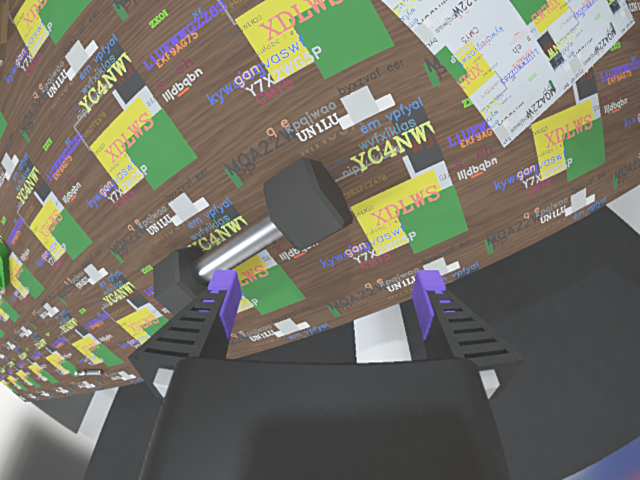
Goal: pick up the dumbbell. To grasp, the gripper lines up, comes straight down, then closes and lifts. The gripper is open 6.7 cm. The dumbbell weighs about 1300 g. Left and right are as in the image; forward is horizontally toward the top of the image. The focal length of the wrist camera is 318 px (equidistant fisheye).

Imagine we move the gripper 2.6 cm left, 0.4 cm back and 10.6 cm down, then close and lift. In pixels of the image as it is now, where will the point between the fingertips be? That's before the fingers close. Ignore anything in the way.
[288, 182]

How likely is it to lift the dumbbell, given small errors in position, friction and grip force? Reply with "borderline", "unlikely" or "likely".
unlikely

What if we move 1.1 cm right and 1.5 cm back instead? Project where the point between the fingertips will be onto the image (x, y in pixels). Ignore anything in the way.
[352, 312]

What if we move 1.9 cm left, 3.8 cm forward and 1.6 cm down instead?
[275, 173]

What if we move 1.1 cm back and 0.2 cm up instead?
[326, 308]

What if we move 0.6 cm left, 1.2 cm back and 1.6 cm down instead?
[312, 280]

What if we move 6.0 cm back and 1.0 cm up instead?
[324, 387]

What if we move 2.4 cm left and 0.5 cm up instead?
[262, 292]
